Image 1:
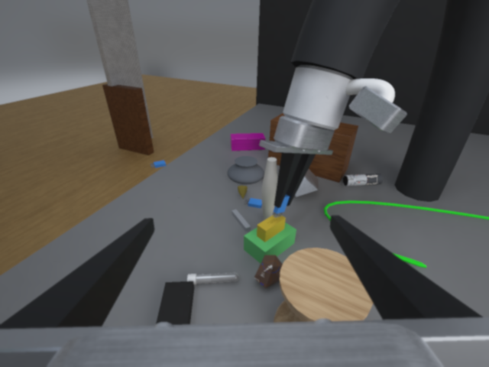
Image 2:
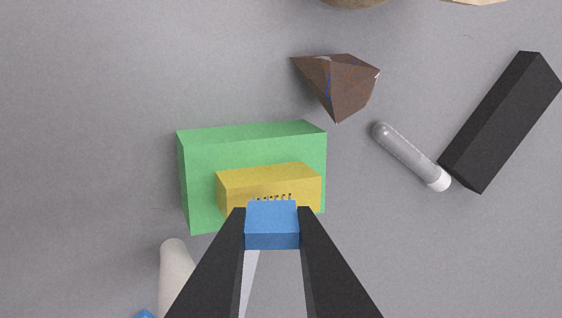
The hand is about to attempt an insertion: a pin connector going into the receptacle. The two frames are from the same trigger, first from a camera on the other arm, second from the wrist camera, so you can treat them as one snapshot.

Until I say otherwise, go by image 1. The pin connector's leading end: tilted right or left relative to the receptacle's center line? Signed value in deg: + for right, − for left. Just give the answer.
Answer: -11.3
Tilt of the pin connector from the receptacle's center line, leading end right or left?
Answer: Left
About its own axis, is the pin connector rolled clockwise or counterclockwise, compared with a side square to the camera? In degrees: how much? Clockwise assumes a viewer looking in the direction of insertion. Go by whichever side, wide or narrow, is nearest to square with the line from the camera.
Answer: Can't tell exactly from this view: probably between 37.0° clockwise and 2.0° clockwise. A closer look or another angle would help.
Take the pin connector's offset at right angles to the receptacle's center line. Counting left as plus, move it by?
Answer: 5.7 mm
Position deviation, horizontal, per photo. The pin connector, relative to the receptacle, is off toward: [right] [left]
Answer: Right
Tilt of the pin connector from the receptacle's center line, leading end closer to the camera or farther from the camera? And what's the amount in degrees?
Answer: Closer, 14.9°
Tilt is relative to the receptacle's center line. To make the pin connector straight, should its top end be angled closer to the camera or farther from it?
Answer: It should be angled closer to the camera.
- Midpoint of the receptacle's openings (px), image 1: (272, 221)
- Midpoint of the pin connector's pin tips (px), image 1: (277, 216)
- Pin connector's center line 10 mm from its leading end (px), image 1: (279, 209)
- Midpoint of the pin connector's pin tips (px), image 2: (271, 199)
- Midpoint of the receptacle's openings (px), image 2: (274, 200)
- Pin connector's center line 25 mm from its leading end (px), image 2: (271, 234)
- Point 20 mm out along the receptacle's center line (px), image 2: (293, 223)
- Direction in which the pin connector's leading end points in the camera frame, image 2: [-0.03, -0.33, 0.95]
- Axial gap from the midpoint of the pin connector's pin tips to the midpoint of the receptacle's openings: 8.0 mm
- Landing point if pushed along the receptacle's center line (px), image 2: (264, 191)
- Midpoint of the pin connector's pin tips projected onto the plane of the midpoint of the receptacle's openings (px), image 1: (276, 221)
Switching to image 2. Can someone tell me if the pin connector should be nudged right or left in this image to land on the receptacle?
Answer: It should be nudged right.
